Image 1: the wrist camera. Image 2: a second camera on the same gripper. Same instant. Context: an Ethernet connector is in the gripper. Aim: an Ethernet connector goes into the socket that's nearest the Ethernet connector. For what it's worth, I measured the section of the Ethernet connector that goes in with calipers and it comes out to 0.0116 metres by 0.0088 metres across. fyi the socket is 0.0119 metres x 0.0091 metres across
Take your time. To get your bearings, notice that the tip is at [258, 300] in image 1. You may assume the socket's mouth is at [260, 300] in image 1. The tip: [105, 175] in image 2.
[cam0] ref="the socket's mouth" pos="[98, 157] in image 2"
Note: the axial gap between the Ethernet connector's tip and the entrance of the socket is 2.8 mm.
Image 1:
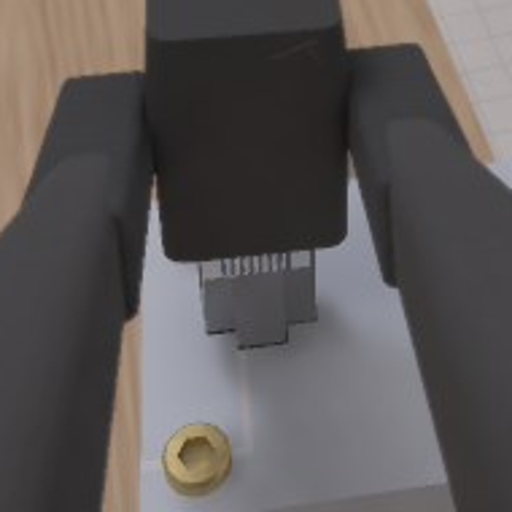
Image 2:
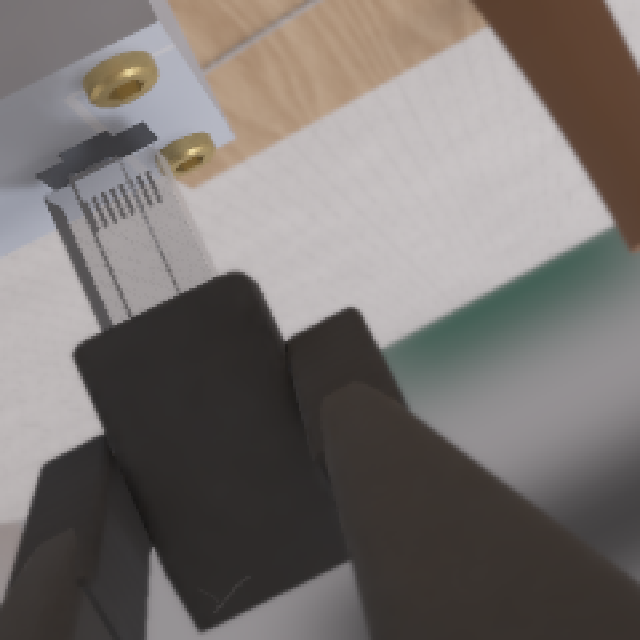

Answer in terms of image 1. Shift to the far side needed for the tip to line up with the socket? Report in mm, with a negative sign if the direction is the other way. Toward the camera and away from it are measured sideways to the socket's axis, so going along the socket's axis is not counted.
1.9
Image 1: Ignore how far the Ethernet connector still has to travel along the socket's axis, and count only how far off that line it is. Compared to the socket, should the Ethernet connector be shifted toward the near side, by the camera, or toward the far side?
Toward the far side, 1.9 mm.
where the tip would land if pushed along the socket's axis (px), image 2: [94, 151]
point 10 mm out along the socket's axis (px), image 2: [138, 243]
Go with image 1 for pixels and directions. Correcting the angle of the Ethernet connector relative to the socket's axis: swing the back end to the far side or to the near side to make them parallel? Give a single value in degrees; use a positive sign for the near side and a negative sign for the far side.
3
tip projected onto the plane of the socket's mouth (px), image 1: [259, 315]
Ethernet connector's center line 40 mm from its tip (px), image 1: [243, 14]
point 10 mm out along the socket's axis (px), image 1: [254, 244]
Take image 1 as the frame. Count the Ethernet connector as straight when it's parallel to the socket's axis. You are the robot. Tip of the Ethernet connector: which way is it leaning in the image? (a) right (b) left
b
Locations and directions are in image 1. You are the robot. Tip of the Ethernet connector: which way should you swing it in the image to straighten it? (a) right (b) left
a
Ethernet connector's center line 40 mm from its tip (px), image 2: [273, 553]
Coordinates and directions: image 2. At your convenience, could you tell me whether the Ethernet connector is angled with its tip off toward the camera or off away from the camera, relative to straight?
Toward
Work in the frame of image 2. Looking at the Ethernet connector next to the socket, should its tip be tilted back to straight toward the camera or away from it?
Its tip should be tilted back away from the camera.
